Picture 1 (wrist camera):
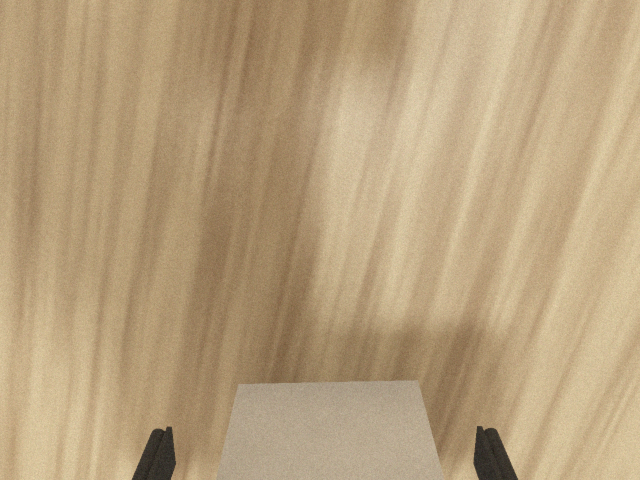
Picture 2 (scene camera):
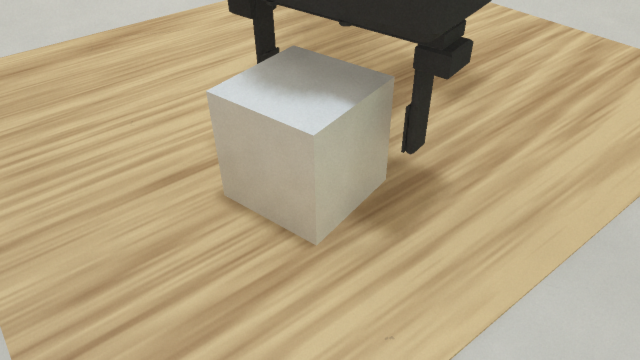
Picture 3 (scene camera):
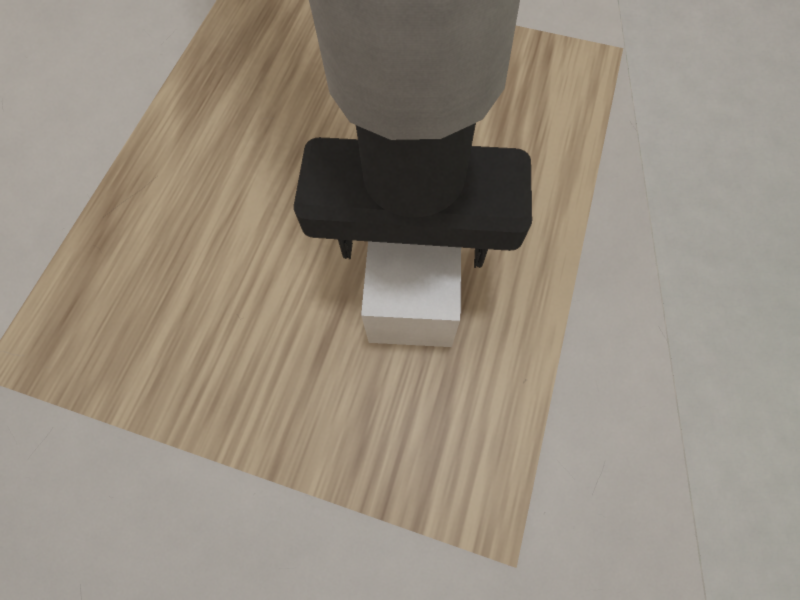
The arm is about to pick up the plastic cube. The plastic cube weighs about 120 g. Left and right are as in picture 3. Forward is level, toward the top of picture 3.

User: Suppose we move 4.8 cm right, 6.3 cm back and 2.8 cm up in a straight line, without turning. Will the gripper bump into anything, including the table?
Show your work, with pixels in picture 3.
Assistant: Path of the gripper's tip: (412, 255) to (510, 342)
Height above the table: 2.4 cm to 5.3 cm
After 2.1 cm, a finger hits the plastic cube at (370, 261).
Answer: Yes
